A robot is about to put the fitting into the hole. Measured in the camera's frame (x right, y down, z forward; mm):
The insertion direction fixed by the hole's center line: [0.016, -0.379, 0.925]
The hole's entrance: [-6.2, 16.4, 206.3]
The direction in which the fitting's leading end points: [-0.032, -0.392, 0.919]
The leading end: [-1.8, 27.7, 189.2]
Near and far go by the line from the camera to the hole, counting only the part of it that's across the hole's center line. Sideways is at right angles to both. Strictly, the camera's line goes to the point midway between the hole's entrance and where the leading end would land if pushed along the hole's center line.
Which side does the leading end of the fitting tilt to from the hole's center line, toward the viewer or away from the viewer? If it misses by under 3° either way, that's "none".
none
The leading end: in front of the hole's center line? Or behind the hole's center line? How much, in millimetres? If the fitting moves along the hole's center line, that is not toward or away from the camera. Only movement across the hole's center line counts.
3.6 mm behind
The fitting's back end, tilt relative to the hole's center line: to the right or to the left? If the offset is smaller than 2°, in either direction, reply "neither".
right
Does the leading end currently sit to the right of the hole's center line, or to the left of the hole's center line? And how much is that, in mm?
4.9 mm right
